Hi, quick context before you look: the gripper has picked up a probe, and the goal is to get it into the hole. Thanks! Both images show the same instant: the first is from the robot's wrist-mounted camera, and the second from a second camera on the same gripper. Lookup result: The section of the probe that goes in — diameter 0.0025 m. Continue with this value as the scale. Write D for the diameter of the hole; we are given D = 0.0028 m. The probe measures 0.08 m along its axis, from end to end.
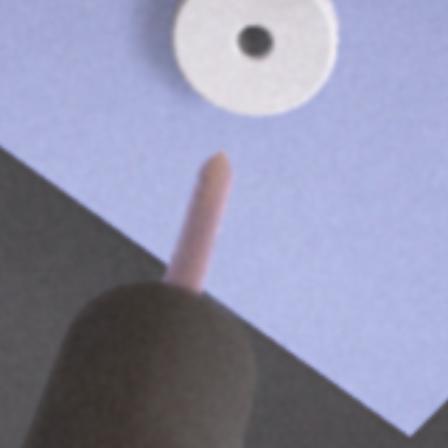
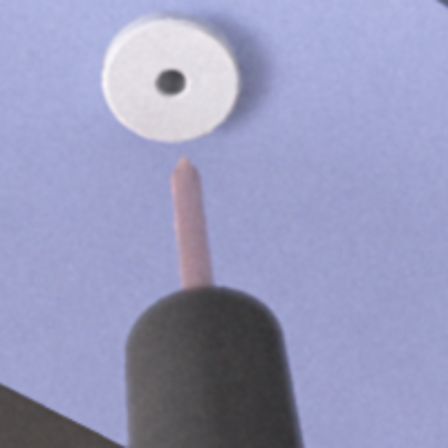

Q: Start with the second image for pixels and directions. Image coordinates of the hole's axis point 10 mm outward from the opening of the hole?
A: (173, 129)

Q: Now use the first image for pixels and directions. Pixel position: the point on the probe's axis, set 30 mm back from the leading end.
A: (157, 370)

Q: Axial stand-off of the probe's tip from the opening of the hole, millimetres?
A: 17.5 mm

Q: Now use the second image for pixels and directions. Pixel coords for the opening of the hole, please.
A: (172, 83)

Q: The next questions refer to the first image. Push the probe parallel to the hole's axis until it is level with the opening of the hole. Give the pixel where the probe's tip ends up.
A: (241, 52)

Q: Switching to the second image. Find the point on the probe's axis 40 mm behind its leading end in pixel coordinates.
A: (215, 439)

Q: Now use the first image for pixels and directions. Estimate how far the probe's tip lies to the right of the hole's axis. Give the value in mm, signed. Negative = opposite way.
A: -0.8

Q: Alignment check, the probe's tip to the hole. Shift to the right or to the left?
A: right

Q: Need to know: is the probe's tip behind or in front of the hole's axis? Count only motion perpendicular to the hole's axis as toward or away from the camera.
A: behind

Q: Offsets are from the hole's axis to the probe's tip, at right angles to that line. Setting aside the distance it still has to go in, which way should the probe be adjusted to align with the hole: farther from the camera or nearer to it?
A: Nearer

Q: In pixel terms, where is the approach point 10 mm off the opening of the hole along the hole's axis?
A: (243, 96)

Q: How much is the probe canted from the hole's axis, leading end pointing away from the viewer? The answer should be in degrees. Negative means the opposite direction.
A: 1

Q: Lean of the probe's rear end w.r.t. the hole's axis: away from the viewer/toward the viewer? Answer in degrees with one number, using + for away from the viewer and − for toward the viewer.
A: -1

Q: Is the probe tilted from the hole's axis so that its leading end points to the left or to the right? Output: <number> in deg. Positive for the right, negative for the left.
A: 3

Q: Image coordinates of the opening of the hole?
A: (253, 42)

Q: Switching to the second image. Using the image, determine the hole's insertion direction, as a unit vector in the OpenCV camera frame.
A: [-0.19, -0.47, 0.86]

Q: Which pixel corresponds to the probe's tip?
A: (183, 158)

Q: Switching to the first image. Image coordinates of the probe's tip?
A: (222, 152)

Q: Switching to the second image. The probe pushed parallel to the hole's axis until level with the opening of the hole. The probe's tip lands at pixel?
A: (182, 74)

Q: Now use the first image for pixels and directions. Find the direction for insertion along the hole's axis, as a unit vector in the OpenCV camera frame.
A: [0.00, -0.45, 0.89]
